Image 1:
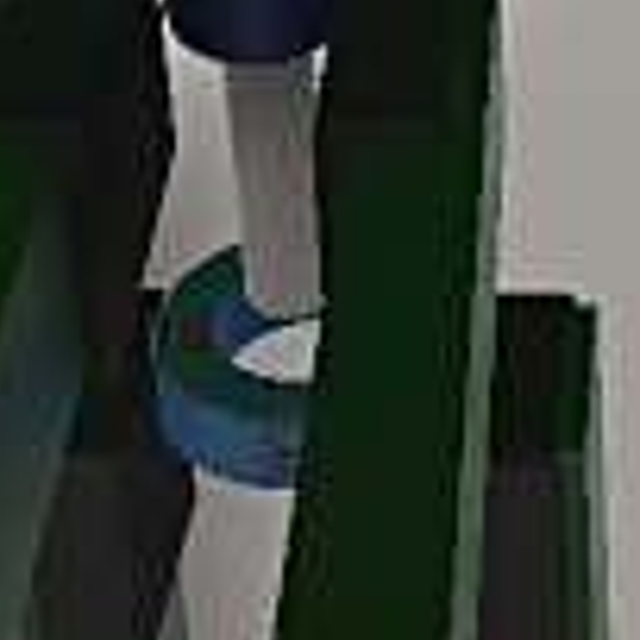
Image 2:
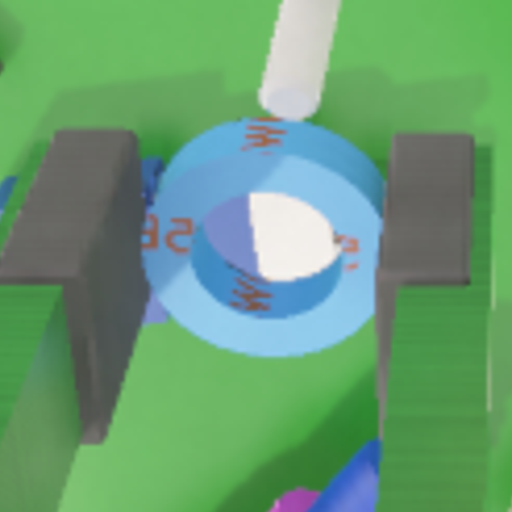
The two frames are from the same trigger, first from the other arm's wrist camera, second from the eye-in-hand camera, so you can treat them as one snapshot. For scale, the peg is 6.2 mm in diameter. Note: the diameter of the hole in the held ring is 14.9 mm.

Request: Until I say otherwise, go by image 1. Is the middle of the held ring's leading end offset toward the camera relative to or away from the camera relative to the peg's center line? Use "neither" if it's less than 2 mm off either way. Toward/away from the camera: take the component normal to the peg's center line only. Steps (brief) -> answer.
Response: Image 1: leading end at x=309, y=315, peg at x=289, y=293
Image 2: leading end at x=276, y=218, peg at x=288, y=103
Let g be the gap along the axis, d the offset away from image 1's camera, and s the offset to the right in image 1
s ≈ 1.3 mm
In image 1 it looks 1.9 mm out along the axis: 0.68 g - 0.74 d = 1.9
In image 2 it looks 11.3 mm out along the axis: 0.7 g + 0.71 d - 0.01 s = 11.3
Solving: g = 9.7 mm, d = 6.4 mm
Answer: away
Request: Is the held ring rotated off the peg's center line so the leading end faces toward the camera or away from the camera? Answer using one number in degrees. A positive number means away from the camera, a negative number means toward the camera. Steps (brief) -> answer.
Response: Leading end at x=309, y=315
10 mm back along its center line: x=317, y=422
If it were straight, that would be at x=317, y=404
The difference has a component of 20.2 px toward the camera
At about 10.28 px/mm, that's 20.2 / 10.28 = 2.0 mm
Its back end leans asin(2.0 / 10) = 12° that way, so its leading end points away from the camera
Answer: 12
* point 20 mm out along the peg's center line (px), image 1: x=306, y=476
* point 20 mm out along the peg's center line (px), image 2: x=252, y=255
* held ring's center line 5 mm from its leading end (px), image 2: x=268, y=250
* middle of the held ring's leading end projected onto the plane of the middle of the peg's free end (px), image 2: x=291, y=148
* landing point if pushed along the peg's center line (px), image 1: x=301, y=226
